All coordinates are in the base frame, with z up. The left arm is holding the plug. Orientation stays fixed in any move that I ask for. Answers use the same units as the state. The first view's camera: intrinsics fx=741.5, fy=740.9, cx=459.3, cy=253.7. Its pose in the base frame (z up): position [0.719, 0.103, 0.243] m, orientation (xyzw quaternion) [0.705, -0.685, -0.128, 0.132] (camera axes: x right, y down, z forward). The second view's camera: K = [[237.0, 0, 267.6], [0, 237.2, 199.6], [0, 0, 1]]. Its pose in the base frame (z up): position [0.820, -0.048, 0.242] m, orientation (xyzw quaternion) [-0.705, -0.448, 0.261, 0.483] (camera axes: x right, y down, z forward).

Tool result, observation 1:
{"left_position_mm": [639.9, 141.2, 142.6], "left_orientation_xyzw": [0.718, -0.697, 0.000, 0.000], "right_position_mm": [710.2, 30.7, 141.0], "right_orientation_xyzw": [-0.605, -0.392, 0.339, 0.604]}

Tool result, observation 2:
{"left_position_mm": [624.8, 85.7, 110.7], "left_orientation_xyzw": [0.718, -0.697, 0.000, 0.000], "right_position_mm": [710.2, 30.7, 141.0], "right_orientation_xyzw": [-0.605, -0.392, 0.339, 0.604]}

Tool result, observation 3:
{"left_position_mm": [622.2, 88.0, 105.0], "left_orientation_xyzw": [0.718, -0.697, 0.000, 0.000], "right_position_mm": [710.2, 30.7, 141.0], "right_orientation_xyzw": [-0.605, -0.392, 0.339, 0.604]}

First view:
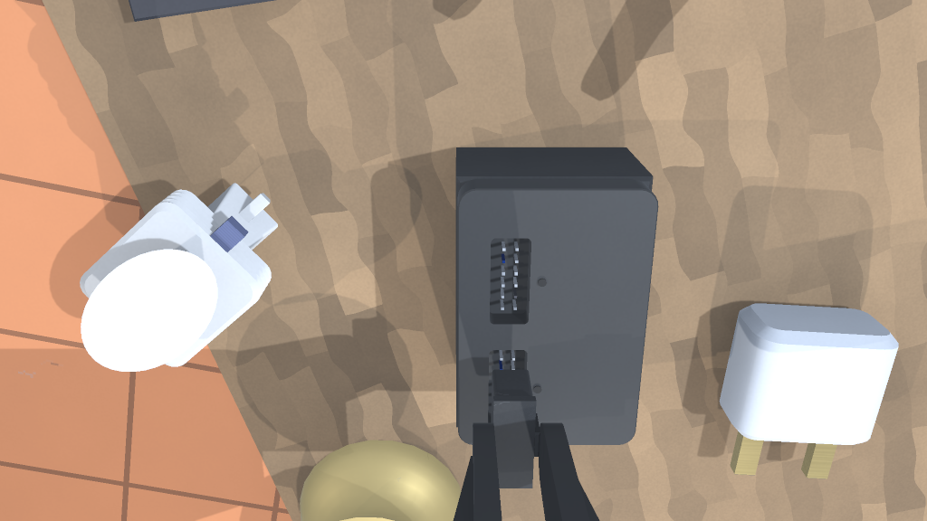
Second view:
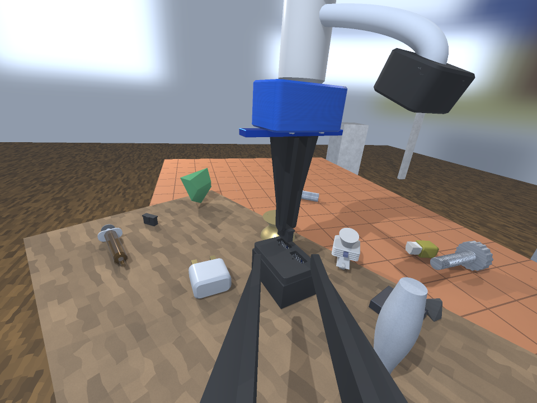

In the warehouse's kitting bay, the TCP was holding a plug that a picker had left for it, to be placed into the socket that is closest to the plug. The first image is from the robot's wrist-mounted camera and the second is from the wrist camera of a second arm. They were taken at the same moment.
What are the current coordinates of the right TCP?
[710.2, 30.7, 141.0]

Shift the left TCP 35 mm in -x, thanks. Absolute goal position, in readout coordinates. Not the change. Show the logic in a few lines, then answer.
Now at [622.2, 88.0, 105.0]
Move by [-35.0, 0.0, 0.0]
x: 622.2 - 35.0 = 587.2
y: 88.0 + 0.0 = 88.0
z: 105.0 + 0.0 = 105.0
=> [587.2, 88.0, 105.0]

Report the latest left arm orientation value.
[0.718, -0.697, 0.000, 0.000]
